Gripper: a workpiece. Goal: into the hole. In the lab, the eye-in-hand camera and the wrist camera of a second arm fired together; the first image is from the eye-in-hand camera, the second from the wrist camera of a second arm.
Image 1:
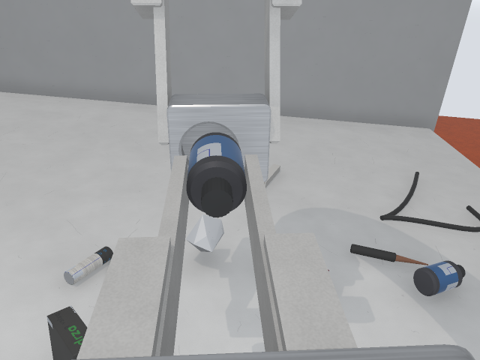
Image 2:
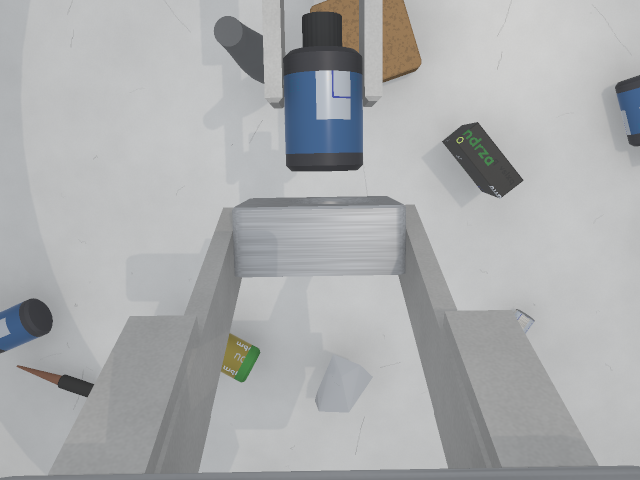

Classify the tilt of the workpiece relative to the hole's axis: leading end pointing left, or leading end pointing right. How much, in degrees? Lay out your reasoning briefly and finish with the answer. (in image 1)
Leading end at (215,155)
50 mm back along its center line: (217,200)
If it were straight, that would be at (216,201)
The difference has a component of 0.4 px right
At about 2.31 px/mm, that's 0.4 / 2.31 = 0.2 mm
Its back end leans asin(0.2 / 50) = 0° that way
Final answer: 0°
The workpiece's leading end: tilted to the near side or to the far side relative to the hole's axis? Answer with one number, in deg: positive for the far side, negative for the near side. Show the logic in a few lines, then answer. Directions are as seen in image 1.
If it were straight, the workpiece would be seen about 23° from end-on
It's seen about 23° from end-on
Its back end leans 23 - 23 = 0°
Final answer: 0
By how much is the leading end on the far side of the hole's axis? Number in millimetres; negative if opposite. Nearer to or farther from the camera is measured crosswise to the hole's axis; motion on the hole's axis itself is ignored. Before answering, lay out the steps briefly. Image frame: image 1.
Image 1: leading end at (215,155), hole at (209,150)
Image 2: leading end at (324,170), hole at (335,200)
Let g be the gap along the axis, d the offset away from image 1's camera, and s the offset to the right in image 1
s ≈ 3.6 mm
In image 1 it looks 2.3 mm out along the axis: 0.39 g + 0.92 d - 0.02 s = 2.3
In image 2 it looks 10.7 mm out along the axis: 1.0 g + 0.07 d = 10.7
Solving: g = 10.8 mm, d = -2.0 mm
Final answer: -2.0
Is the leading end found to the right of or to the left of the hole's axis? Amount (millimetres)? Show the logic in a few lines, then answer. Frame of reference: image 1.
Leading end at (215,155), hole at (209,150)
Gap along the axis ≈ 10.9 mm
Pushed straight in, it lands at (215,147)
Its miss has a component of 6.5 px right
Scale that way ≈ 1.78 px/mm
Offset = 6.5 / 1.78 = 3.7 mm
Final answer: Right, 3.7 mm
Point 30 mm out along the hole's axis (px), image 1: (208,173)
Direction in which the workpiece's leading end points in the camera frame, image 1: [-0.06, -0.45, 0.89]
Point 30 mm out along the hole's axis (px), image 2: (334,116)
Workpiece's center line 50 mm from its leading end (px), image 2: (322,25)
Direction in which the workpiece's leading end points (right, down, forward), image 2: [0.02, 0.99, 0.14]
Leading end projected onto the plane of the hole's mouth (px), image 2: (325,200)
